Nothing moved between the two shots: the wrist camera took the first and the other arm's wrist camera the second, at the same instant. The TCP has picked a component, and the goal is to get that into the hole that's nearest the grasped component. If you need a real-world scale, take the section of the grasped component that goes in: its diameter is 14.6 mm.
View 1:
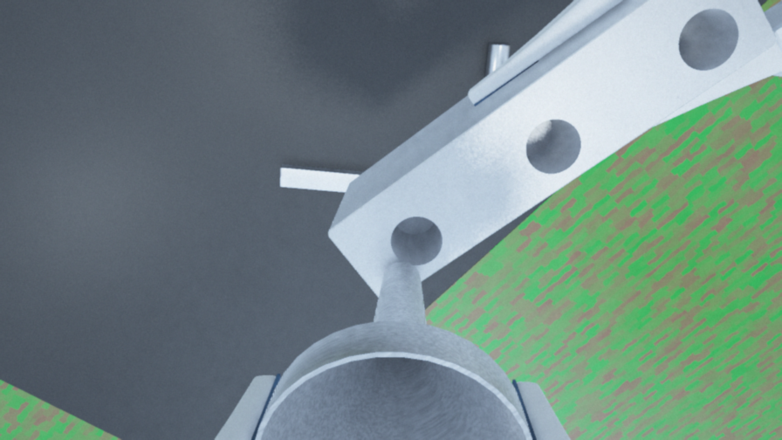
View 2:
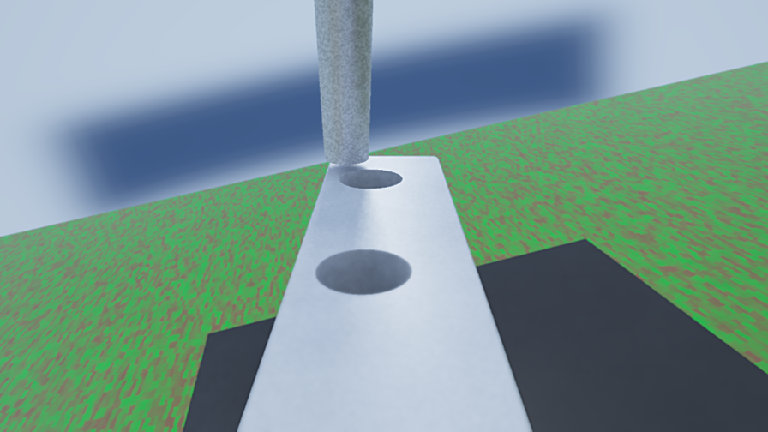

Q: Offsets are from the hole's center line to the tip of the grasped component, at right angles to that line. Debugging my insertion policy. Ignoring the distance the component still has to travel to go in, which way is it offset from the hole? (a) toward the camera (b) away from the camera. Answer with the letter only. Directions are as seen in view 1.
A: b

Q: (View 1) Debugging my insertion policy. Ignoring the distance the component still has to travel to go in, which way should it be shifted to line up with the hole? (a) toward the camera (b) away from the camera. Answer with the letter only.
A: a

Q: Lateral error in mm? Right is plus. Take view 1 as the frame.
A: -5 mm

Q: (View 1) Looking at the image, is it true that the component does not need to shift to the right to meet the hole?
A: No
